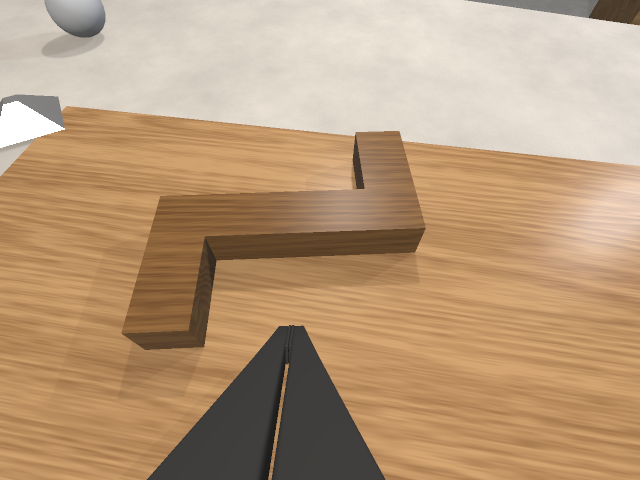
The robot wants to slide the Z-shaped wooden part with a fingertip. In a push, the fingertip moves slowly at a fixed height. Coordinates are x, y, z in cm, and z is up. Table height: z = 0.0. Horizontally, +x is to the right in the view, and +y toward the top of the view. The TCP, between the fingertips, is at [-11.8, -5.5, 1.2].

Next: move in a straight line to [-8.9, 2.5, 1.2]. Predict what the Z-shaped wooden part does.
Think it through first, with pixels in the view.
The push goes from [291, 333] to [353, 181].
In the view, it goes mostly up.
The center of mass is at [290, 224].
The push's line passes right of the center of mass.
Pushing up, right of the center of mass, turns it counterclockwise.
Answer: It slides, and turns counterclockwise by about 25° (seen from above).
